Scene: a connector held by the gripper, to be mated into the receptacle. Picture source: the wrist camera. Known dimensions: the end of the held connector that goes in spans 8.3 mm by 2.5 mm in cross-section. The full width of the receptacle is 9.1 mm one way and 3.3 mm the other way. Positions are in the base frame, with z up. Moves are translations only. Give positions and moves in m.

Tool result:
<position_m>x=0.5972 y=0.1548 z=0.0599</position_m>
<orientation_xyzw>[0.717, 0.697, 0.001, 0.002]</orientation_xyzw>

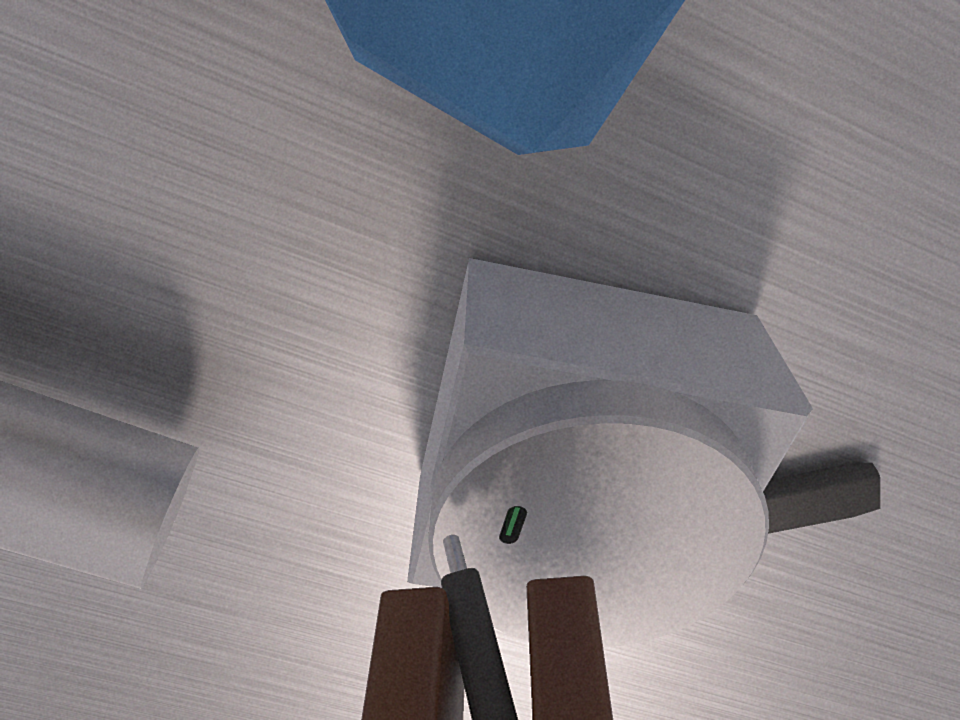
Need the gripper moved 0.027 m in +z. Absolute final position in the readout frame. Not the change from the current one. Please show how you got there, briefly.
Now at x=0.5972 y=0.1548 z=0.0599
Move by x=0.0000 y=0.0000 z=0.0270
x: 0.5972 + 0.0000 = 0.5972
y: 0.1548 + 0.0000 = 0.1548
z: 0.0599 + 0.0270 = 0.0869
Final answer: x=0.5972 y=0.1548 z=0.0869
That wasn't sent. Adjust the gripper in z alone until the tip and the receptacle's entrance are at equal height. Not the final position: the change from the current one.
x=0.0000 y=0.0000 z=-0.0062
